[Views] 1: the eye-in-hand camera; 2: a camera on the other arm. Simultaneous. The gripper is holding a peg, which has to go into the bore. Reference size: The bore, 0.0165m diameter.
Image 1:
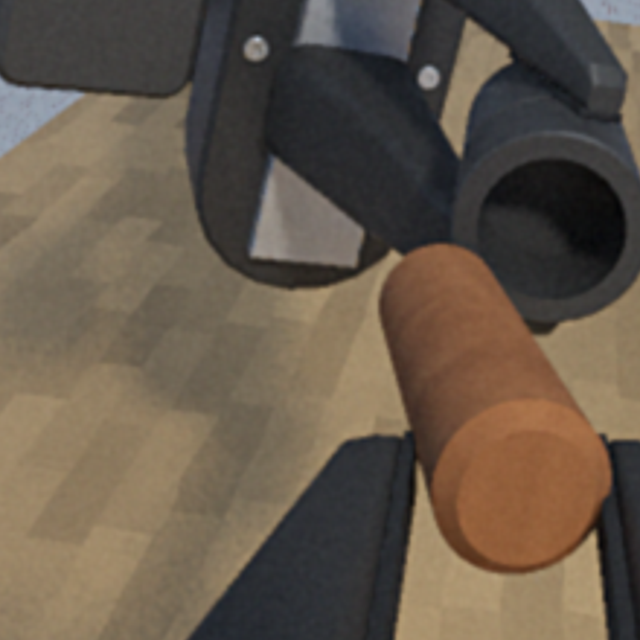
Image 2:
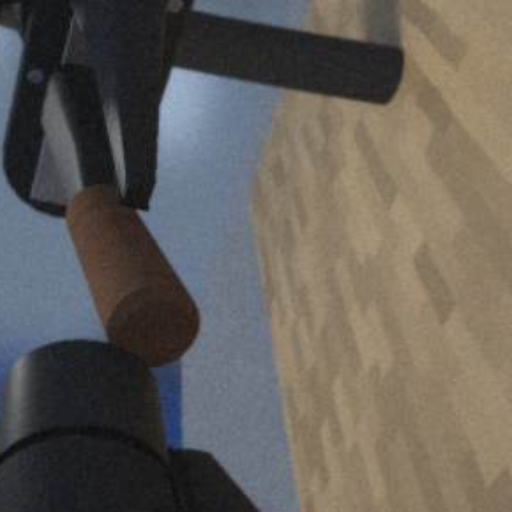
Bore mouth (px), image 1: (551, 230)
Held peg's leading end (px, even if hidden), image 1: (436, 299)
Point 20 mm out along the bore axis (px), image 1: (558, 306)
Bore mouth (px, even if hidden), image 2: (79, 397)
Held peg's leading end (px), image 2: (156, 333)
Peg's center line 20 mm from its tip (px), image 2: (125, 269)
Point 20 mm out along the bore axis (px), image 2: (79, 306)
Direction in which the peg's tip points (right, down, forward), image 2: [0.15, 0.37, -0.92]
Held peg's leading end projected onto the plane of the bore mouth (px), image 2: (158, 341)
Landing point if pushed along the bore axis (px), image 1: (437, 293)
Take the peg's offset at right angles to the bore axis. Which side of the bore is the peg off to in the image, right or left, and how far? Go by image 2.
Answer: Right, 11.2 mm
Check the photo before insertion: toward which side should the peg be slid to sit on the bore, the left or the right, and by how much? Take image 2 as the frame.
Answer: The left, 11.2 mm
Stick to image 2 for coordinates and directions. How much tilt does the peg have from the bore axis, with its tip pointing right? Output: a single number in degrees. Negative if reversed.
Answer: 9
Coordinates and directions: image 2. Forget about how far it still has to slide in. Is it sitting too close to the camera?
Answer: Yes
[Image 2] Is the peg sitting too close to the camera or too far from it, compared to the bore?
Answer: Too close
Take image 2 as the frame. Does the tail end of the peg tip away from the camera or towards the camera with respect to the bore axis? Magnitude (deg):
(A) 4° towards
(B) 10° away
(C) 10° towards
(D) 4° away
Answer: B
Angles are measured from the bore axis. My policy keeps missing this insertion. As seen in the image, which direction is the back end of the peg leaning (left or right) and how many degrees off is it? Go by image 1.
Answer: Right, 12 degrees
